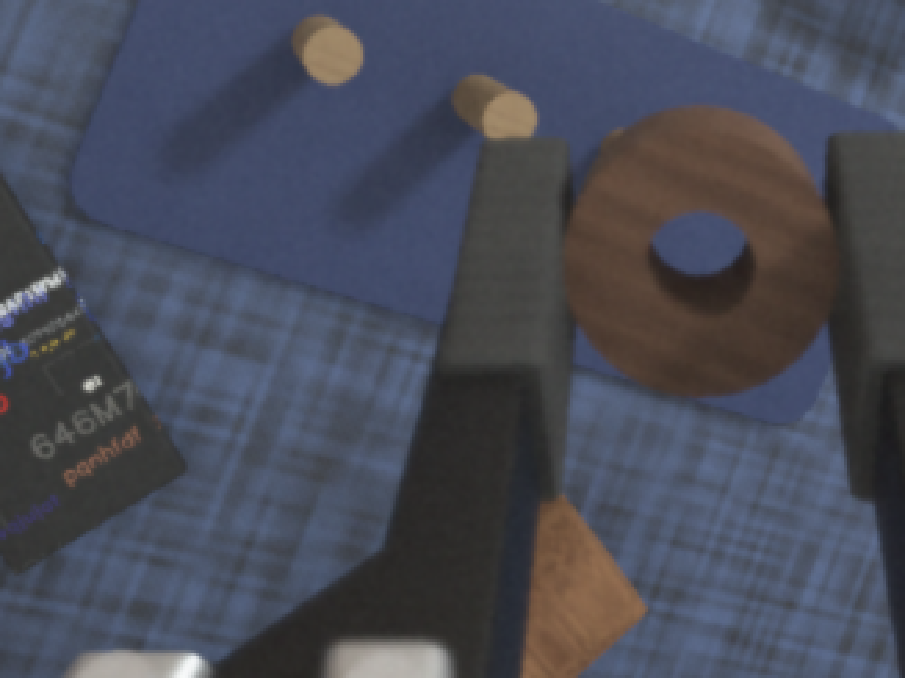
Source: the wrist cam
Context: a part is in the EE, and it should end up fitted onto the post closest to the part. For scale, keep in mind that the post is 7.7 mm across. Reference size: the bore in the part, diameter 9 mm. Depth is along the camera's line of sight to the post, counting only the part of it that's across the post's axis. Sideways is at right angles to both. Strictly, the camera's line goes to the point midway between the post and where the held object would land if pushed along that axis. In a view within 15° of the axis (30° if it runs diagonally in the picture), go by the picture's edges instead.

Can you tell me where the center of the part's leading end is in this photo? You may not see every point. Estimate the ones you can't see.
[698, 226]
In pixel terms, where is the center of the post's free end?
[510, 119]
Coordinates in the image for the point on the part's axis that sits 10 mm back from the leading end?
[699, 259]
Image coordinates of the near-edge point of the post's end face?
[487, 105]
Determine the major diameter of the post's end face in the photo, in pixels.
55 px
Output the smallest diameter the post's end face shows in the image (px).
52 px
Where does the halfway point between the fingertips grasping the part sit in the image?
[698, 204]
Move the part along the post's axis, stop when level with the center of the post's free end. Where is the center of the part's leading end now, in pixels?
[524, 121]
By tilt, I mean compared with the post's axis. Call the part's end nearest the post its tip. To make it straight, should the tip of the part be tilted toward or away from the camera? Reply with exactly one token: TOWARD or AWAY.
TOWARD
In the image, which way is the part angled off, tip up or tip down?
Tip up
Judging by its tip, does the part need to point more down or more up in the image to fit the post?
down
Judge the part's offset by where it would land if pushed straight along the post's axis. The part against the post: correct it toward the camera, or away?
toward the camera
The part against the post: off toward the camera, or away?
away
